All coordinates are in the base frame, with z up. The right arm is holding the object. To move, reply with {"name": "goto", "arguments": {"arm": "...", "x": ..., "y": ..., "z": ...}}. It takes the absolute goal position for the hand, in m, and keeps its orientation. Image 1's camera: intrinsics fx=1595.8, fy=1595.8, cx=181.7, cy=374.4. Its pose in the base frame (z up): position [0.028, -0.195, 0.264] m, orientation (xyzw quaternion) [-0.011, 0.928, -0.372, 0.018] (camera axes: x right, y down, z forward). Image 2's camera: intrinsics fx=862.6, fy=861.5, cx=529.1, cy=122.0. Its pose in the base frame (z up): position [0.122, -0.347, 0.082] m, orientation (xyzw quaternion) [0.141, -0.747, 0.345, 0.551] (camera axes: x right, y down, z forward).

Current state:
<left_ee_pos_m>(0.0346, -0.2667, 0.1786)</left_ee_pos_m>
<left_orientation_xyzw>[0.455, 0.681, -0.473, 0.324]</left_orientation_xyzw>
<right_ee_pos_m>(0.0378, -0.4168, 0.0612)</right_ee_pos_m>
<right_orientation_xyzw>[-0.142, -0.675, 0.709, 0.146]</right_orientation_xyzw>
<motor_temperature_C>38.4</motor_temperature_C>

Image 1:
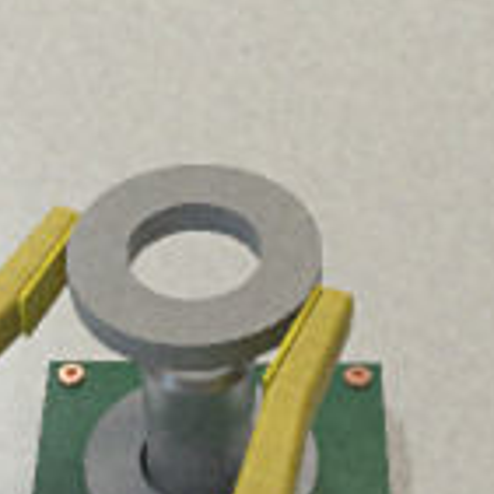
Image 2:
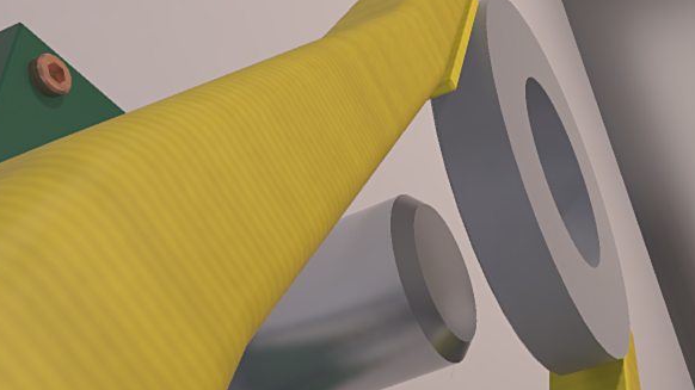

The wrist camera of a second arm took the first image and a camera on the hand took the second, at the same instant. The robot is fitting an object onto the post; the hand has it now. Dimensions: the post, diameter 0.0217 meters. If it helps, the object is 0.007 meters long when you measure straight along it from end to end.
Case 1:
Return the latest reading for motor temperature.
38.4 C

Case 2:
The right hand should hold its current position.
{"name": "goto", "arguments": {"arm": "right", "x": 0.0378, "y": -0.4168, "z": 0.0612}}
